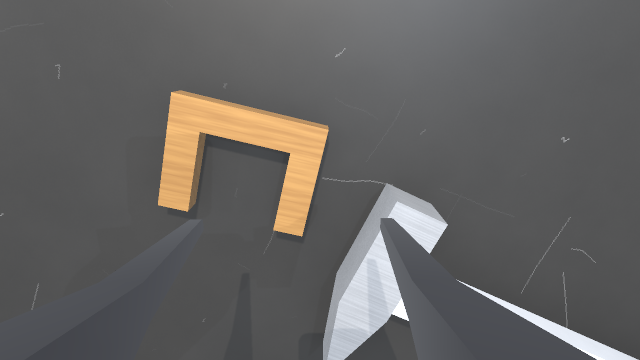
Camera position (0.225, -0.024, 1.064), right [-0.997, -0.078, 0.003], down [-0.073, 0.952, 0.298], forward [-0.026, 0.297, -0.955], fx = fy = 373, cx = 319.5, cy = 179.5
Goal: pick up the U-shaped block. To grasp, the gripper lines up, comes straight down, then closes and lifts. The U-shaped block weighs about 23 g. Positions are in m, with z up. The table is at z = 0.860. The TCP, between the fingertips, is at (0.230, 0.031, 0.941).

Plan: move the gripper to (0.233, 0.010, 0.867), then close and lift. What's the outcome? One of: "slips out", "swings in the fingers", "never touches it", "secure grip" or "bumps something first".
bumps something first

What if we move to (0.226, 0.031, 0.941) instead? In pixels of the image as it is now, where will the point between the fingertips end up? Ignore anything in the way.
(301, 223)

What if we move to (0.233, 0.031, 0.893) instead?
(292, 181)
